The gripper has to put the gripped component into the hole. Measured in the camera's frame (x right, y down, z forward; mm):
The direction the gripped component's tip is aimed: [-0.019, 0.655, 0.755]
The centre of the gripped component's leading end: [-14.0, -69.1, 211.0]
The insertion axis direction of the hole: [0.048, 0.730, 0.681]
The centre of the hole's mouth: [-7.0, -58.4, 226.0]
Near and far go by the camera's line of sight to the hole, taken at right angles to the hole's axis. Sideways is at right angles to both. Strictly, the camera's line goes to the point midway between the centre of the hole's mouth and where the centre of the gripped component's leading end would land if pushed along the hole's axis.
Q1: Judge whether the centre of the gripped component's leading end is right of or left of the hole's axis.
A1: left
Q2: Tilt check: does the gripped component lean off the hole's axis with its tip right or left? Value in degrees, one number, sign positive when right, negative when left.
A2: -3
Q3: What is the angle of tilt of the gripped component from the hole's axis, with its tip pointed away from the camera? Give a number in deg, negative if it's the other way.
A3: 6
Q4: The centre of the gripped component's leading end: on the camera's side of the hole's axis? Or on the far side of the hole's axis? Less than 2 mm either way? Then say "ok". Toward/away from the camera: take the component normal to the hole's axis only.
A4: camera's side
